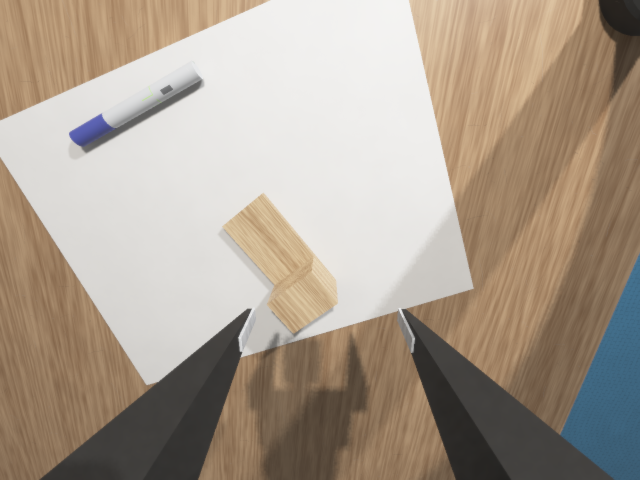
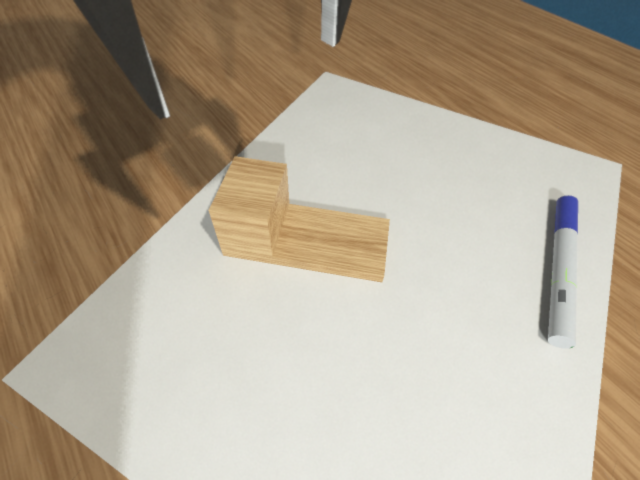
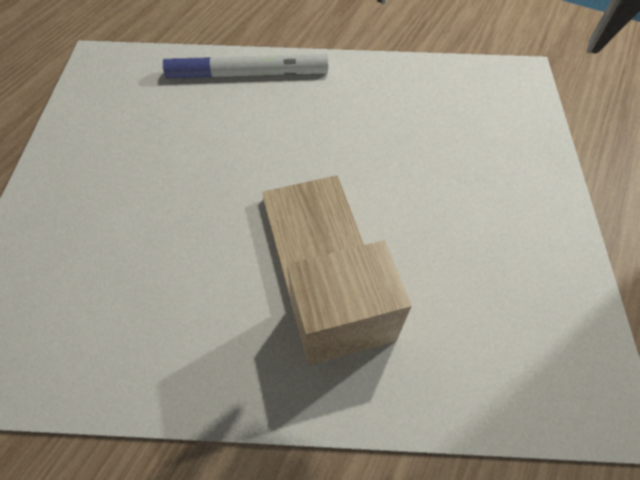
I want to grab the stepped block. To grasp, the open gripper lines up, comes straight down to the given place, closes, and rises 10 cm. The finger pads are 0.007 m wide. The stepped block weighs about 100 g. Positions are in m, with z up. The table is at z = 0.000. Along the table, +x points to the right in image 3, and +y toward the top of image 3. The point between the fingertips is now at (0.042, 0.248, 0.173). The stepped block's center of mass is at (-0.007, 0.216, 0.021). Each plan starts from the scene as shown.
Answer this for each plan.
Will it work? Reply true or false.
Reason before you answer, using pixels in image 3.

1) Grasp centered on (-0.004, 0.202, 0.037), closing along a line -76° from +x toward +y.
Open fingertips: (327, 240) and (362, 356)
Their height above the table: 0.037 m
Way in: clear.
The fingers overlap it by 0.017 m from their tips.
Width at the pads: 0.040 m
Once gripped, the pads press on it head-on.
Weight: about 100 g
Center of mass: (336, 283), 0.017 m horizontally from the middle of where it's gripped
The pads can hold that.
Answer: true

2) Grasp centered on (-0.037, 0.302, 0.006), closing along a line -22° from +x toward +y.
Open fingertips: (248, 171) and (340, 201)
Their height above the table: 0.006 m
Way in: a finger hits the stepped block at (343, 195).
Answer: false

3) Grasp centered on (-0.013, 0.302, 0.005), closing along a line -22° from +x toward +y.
Open fingertips: (279, 171) and (372, 201)
Their height above the table: 0.005 m
Way in: clear.
The fingers overlap it by 0.004 m from their tips.
They meet a corner or a slope.
That's too steep for friction to hold.
Answer: false

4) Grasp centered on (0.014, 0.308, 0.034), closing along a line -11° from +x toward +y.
Open fingertips: (313, 146) and (419, 161)
Their height above the table: 0.034 m
Way in: clear.
Between the pads: nothing. They close 0.024 m short of it.
Answer: false

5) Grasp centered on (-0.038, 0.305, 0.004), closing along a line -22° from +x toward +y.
Open fingertips: (246, 169) and (338, 199)
Their height above the table: 0.004 m
Way in: a finger hits the stepped block at (341, 192).
Answer: false

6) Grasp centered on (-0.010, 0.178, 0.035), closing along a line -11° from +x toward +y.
Open fingertips: (267, 323) and (401, 348)
Their height above the table: 0.035 m
Way in: clear.
The fingers overlap it by 0.019 m from their tips.
They meet a corner or a slope.
That's too steep for friction to hold.
Answer: false
